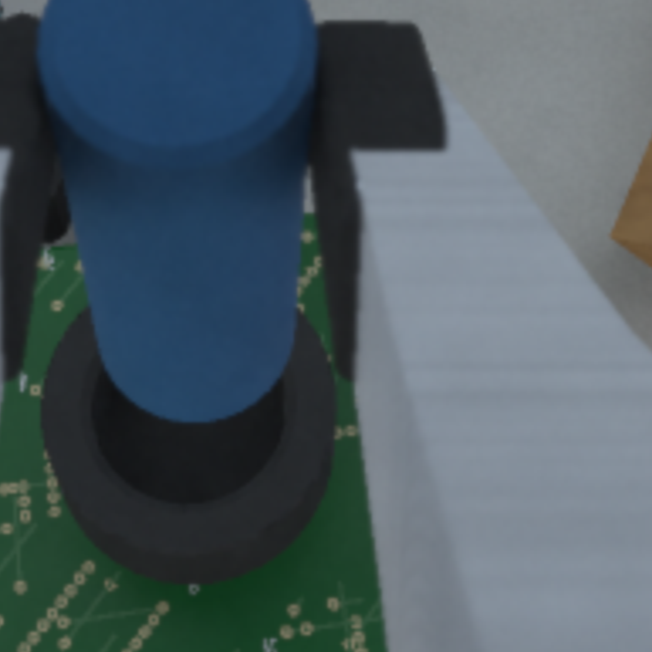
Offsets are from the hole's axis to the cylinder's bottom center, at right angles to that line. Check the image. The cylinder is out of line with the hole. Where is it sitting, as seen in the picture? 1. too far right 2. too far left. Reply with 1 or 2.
1
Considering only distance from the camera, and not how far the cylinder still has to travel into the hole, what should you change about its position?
Move it farther from the camera
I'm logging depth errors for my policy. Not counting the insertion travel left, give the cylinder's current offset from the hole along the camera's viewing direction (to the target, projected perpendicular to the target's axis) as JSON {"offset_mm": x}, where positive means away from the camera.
{"offset_mm": -5}
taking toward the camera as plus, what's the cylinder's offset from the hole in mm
+5 mm
